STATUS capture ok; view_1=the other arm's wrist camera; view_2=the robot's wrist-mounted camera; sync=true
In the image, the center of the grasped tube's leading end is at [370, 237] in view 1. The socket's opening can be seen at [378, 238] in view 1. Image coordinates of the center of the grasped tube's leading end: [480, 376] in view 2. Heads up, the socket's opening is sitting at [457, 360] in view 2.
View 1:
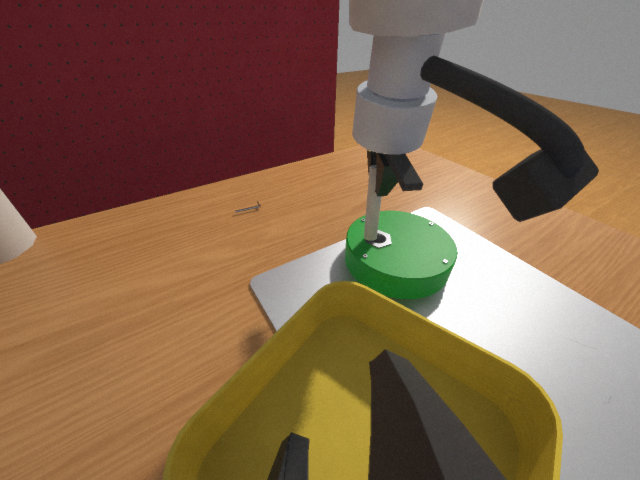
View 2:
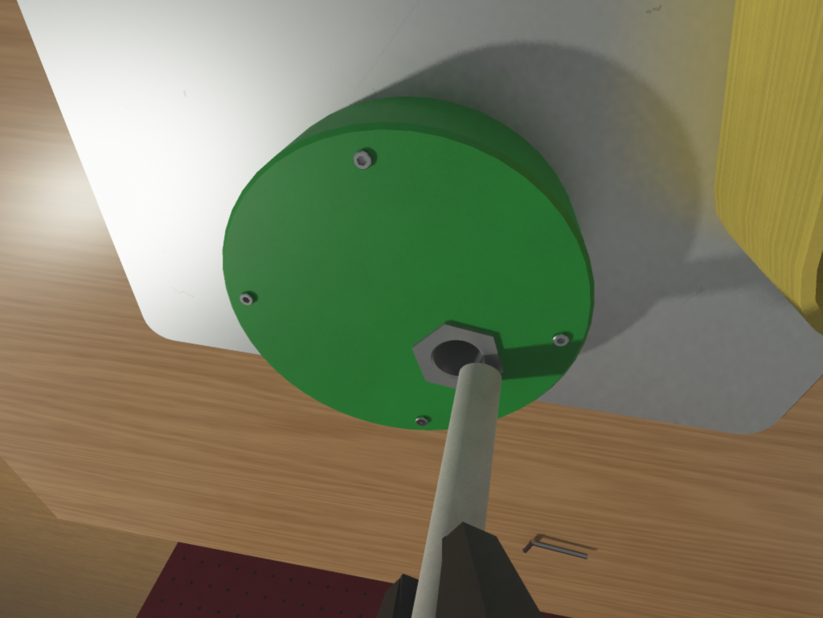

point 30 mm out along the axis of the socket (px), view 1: [382, 213]
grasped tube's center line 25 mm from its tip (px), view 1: [372, 215]
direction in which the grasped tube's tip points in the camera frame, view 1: [0.01, 0.86, 0.51]
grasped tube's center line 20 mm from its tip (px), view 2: [471, 432]
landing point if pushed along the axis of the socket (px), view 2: [480, 371]
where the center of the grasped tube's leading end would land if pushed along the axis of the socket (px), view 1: [370, 238]
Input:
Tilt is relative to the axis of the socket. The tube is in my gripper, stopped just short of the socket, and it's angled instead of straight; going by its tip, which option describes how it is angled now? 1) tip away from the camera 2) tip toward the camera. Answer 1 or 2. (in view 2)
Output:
2
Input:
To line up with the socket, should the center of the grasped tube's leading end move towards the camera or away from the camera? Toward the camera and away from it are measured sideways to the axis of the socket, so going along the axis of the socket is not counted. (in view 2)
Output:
towards
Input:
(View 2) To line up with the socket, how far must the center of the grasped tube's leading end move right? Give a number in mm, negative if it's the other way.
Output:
-7.5
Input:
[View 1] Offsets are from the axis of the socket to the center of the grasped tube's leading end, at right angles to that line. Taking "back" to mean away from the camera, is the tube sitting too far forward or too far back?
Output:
too far forward
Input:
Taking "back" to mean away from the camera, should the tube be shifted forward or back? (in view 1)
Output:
back
